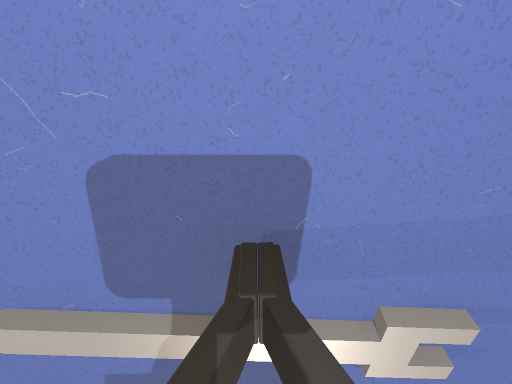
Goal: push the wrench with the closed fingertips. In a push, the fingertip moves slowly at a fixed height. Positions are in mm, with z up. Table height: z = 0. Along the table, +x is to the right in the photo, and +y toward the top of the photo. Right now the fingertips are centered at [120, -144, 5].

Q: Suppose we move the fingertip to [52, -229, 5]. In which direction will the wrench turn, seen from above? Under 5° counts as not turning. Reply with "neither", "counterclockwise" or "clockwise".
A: counterclockwise
